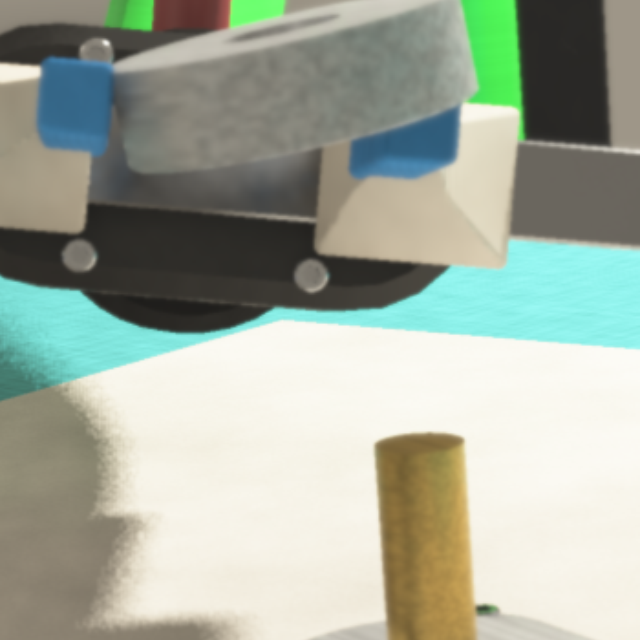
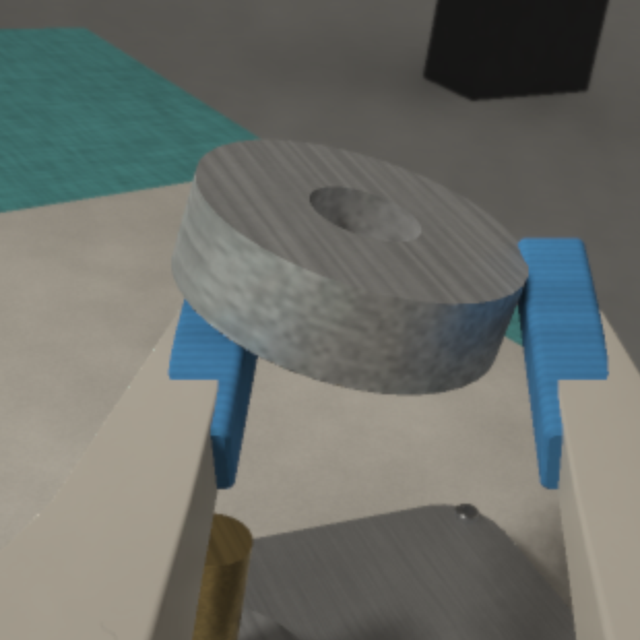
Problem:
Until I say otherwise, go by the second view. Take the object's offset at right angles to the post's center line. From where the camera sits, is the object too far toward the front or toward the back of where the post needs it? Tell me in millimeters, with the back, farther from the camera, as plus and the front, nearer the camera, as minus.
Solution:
-1 mm

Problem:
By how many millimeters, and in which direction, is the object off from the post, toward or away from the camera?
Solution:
1 mm toward the camera

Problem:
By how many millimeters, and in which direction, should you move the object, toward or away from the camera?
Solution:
1 mm away from the camera

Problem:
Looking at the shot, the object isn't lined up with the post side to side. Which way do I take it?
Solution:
Left

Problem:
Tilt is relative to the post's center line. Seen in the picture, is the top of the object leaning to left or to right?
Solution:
right

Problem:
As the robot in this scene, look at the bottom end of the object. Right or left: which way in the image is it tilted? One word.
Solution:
left

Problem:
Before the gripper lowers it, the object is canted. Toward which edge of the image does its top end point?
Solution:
Right
